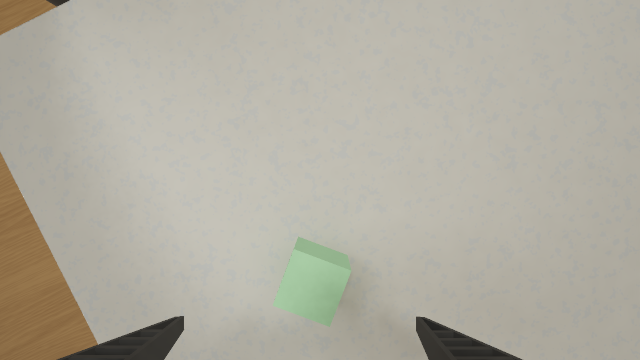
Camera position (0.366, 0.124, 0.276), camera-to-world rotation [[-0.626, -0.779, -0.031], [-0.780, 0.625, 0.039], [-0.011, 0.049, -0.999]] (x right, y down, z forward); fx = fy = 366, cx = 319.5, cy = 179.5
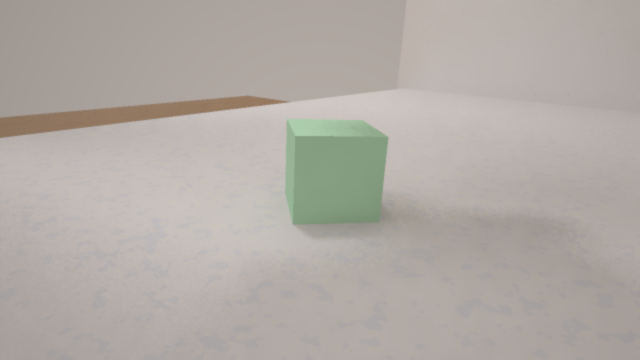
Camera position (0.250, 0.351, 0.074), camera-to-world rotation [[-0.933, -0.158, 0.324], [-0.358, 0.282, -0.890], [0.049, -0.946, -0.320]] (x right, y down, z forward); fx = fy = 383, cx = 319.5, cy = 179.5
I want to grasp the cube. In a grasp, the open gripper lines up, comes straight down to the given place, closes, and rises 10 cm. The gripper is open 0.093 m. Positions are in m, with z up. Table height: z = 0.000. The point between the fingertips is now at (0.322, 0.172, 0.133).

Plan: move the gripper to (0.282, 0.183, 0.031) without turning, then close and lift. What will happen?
It slips out as the fingers close.

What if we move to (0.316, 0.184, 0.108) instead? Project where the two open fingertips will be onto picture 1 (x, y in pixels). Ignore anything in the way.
(191, 326) and (389, 327)

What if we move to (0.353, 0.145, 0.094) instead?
(213, 208) and (399, 208)

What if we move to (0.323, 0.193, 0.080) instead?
(189, 303) and (359, 303)

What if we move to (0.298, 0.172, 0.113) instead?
(233, 344) and (437, 345)

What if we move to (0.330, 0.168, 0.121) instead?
(189, 291) and (404, 292)

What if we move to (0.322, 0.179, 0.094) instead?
(201, 298) and (384, 298)

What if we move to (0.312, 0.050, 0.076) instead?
(406, 155) and (578, 155)

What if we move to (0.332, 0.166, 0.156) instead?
(152, 319) and (429, 319)
